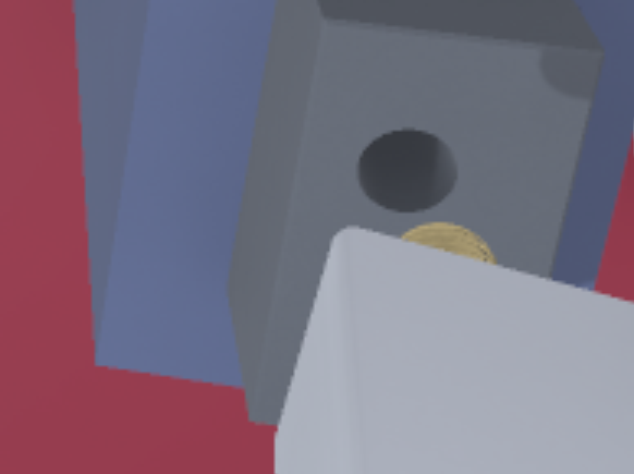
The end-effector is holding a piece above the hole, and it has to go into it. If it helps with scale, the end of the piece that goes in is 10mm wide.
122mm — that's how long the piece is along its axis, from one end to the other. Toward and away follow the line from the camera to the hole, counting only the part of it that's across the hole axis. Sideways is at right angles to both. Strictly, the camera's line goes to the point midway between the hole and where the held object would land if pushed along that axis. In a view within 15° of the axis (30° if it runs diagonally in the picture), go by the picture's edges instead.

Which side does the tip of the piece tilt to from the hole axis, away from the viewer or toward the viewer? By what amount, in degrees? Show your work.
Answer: If it were straight, the piece would be seen about 35° from end-on
It's seen about 32° from end-on
Its back end leans 35 - 32 = 3° toward the viewer, so its tip points away from the viewer
Answer: away, 3°
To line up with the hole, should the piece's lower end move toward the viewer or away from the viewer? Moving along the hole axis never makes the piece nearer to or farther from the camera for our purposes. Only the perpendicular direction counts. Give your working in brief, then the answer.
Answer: Tip at (442, 263), hole at (407, 171)
Gap along the axis ≈ 25.9 mm
Pushed straight in, it lands at (395, 133)
Its miss has a component of 40.3 px toward the viewer
Scale that way ≈ 7.9 px/mm
Offset = 40.3 / 7.9 = 5.1 mm
Answer: away
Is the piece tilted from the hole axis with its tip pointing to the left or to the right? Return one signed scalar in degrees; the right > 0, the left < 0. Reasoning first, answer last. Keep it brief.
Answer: Tip at (442, 263)
30 mm back along its center line: (462, 452)
If it were straight, that would be at (515, 463)
The difference has a component of 46.8 px to the left
At about 12.28 px/mm, that's 46.8 / 12.28 = 3.8 mm
Its back end leans asin(3.8 / 30) = 7° that way, so its tip points to the right
Answer: 7
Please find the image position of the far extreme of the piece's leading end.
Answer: (457, 304)
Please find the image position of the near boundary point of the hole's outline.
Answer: (392, 131)
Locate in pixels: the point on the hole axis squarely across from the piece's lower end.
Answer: (455, 305)
